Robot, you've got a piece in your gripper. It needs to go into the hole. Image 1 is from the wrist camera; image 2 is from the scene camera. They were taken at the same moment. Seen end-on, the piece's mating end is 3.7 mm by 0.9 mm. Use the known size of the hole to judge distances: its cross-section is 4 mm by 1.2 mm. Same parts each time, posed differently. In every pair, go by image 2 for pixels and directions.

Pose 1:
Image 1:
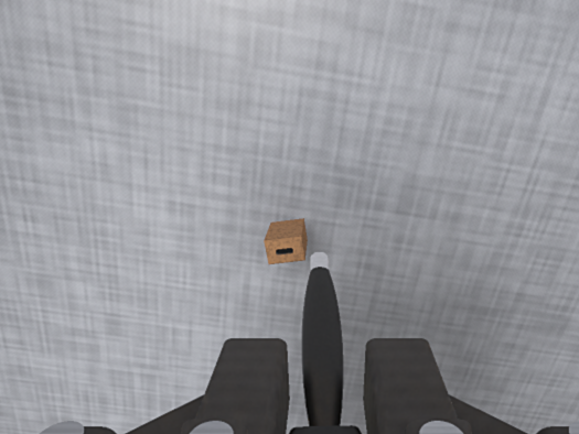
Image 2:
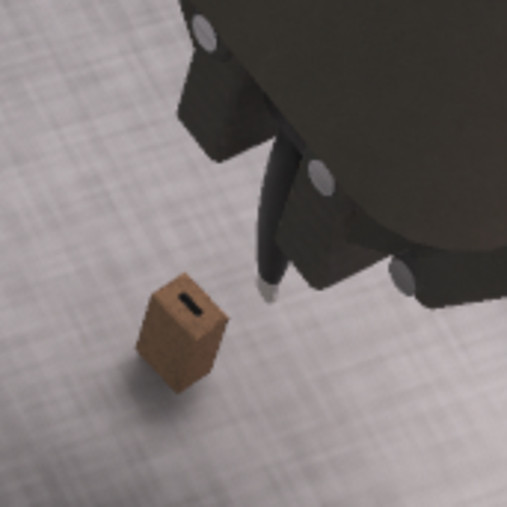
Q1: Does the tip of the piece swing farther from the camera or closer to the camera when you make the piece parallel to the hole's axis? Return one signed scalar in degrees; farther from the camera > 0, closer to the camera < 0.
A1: -8
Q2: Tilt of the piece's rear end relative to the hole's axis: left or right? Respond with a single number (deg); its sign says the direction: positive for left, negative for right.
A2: +4
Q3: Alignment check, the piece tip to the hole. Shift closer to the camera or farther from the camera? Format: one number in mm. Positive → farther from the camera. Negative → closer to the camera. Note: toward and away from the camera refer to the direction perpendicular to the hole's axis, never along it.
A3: +2
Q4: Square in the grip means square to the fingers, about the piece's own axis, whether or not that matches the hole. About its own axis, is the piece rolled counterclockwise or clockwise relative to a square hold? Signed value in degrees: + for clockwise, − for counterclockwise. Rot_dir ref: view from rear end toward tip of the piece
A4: 0
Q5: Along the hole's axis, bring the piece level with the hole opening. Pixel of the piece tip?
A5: (249, 340)

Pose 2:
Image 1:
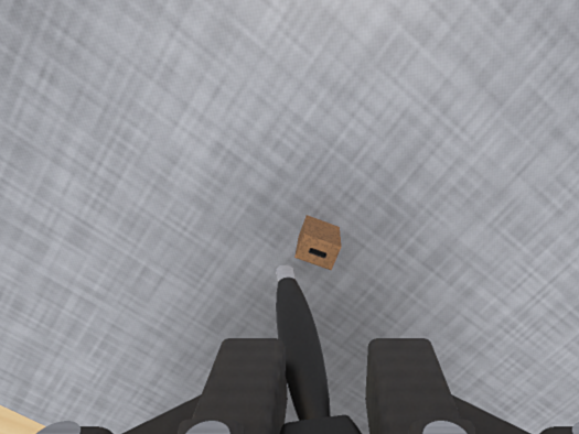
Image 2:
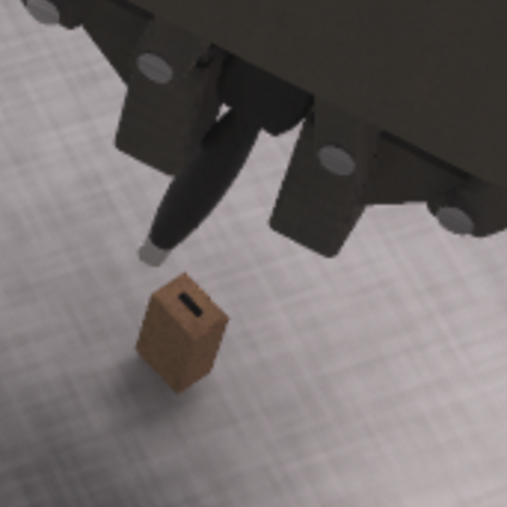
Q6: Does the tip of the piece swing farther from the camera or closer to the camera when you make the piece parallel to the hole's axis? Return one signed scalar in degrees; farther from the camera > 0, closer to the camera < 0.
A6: -6
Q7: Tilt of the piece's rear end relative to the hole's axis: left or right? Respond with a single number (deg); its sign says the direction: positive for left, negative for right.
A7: -9
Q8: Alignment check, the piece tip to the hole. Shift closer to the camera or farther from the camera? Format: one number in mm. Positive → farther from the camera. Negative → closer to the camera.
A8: -1
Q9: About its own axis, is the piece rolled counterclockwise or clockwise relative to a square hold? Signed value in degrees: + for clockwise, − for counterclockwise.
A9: 0
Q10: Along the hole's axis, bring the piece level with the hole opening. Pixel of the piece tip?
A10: (140, 284)

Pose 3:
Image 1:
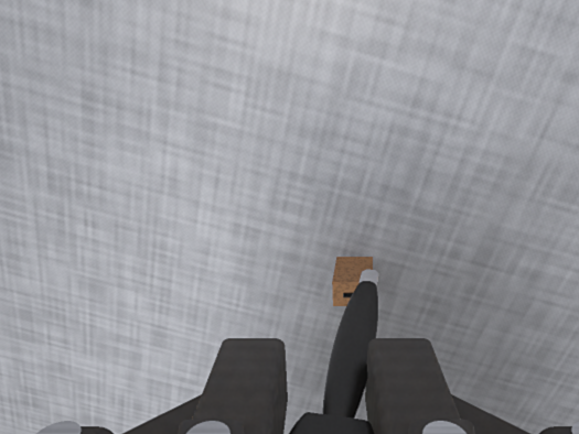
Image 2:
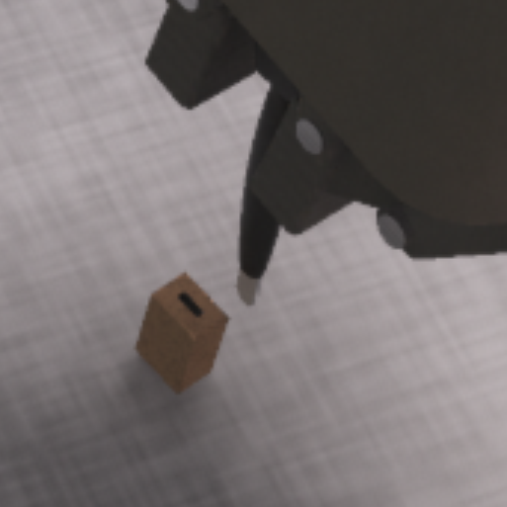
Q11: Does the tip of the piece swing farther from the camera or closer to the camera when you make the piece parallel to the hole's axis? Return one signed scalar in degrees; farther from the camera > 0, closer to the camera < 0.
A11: +2
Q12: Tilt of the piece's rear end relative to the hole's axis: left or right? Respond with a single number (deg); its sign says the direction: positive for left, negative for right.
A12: +5
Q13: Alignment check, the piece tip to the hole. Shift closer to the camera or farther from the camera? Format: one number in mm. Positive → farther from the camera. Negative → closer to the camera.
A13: -3
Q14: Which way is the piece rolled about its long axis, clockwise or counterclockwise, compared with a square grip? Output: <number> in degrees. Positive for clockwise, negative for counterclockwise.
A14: 0
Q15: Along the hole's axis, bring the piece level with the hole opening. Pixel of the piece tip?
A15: (245, 302)

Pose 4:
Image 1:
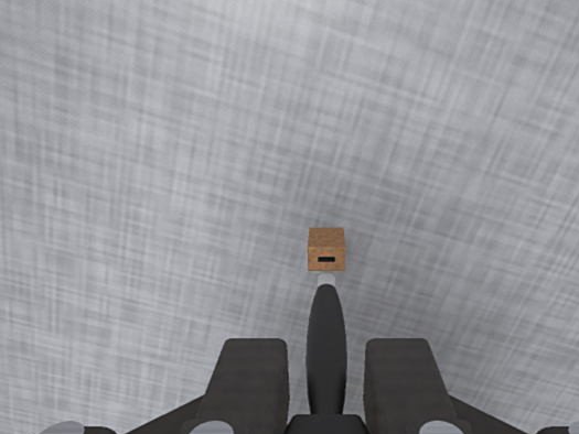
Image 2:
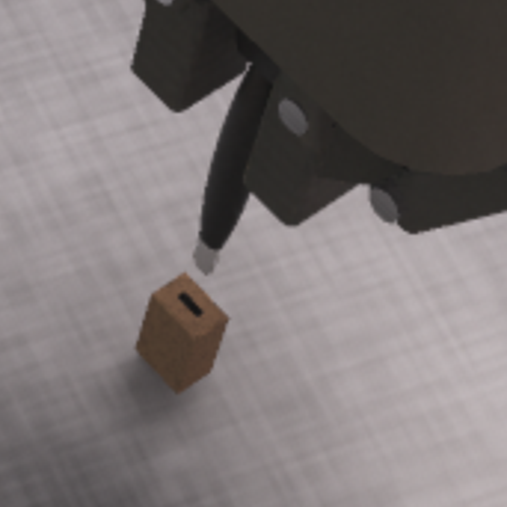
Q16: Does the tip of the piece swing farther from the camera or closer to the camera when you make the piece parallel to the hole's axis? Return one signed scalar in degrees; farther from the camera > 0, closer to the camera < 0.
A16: 0
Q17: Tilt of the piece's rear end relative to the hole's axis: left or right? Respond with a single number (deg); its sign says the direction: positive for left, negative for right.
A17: 0
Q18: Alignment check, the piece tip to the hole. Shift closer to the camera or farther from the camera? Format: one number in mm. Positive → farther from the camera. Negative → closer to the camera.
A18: 0
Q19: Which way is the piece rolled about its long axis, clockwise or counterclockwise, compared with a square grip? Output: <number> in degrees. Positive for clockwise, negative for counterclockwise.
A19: 0
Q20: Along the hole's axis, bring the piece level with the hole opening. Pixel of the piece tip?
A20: (190, 304)

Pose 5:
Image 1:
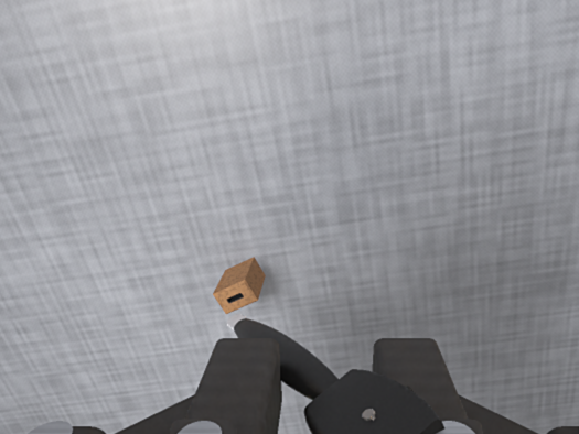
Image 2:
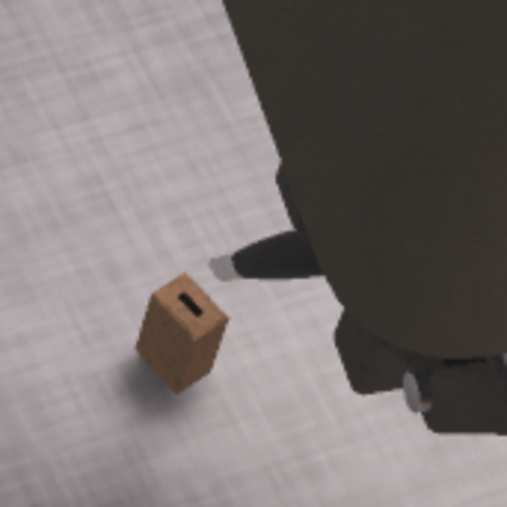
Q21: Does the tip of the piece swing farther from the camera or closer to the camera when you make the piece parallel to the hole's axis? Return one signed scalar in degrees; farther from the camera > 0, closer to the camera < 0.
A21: -19
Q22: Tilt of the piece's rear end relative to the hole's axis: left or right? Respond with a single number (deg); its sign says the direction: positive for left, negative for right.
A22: -27
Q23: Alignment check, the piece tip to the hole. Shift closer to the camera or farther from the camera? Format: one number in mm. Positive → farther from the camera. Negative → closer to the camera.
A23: +1
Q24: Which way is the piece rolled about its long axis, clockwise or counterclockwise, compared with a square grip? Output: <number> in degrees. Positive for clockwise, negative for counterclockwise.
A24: -29
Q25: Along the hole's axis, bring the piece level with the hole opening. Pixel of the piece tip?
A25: (198, 312)

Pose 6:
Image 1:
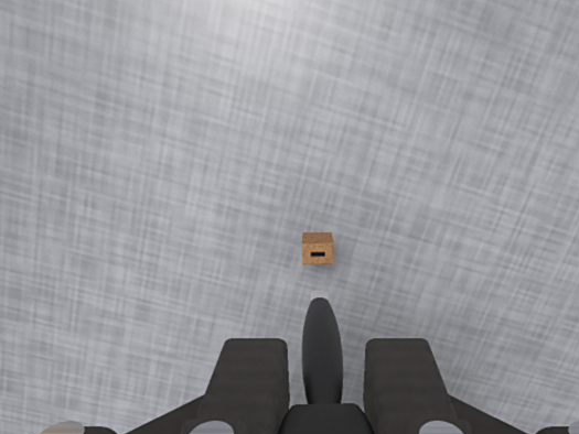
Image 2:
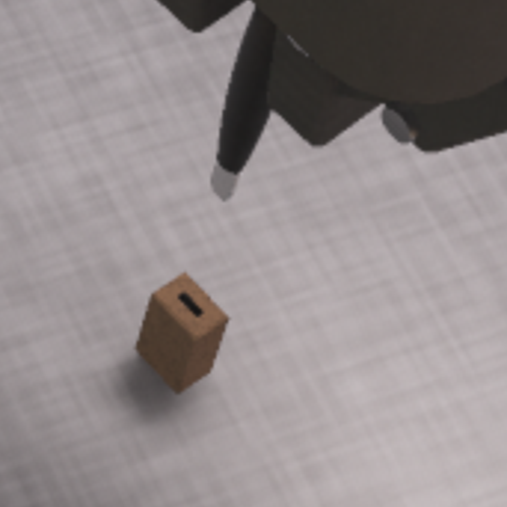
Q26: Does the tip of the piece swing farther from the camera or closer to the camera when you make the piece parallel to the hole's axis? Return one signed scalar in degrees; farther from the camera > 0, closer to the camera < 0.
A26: 0
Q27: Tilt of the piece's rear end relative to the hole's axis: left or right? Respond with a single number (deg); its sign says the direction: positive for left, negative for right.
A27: 0
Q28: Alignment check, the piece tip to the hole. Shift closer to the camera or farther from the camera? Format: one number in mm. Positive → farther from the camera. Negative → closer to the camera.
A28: +1
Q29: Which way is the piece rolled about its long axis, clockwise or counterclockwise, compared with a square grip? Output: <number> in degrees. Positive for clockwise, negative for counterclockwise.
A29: 0
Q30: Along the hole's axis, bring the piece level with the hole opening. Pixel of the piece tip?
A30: (183, 308)
